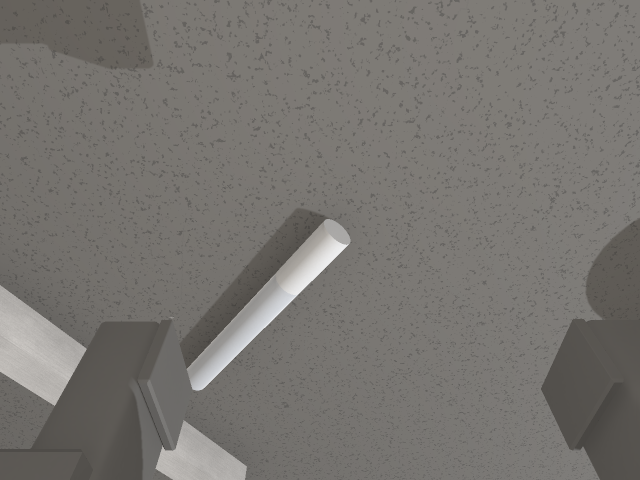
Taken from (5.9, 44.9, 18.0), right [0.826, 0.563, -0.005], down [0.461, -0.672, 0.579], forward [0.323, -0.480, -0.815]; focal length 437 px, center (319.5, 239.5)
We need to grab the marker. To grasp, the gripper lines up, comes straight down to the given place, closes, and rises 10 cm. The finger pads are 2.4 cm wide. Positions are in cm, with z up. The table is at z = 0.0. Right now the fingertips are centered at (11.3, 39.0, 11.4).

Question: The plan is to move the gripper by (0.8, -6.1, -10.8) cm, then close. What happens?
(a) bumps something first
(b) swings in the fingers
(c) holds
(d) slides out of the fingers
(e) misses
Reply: c

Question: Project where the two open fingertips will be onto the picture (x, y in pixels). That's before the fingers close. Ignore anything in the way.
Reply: (203, 257) and (371, 256)

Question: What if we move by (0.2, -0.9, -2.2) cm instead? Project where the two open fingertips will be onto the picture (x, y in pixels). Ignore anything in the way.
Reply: (198, 312) and (499, 311)

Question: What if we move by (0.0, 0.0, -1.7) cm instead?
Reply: (200, 303) and (526, 302)

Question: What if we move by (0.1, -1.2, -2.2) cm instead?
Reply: (191, 319) and (489, 318)

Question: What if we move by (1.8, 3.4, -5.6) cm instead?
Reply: (329, 172) and (604, 171)
